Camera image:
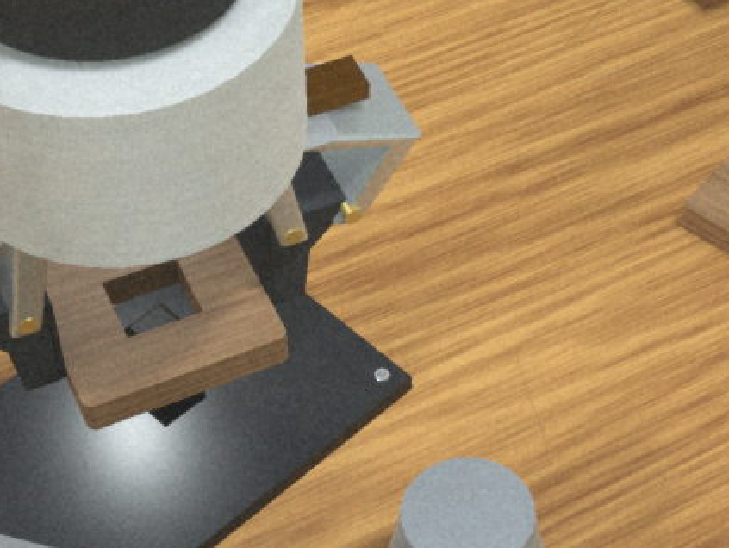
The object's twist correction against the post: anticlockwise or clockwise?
The twist correction is anticlockwise.
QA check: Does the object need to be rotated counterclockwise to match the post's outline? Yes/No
Yes
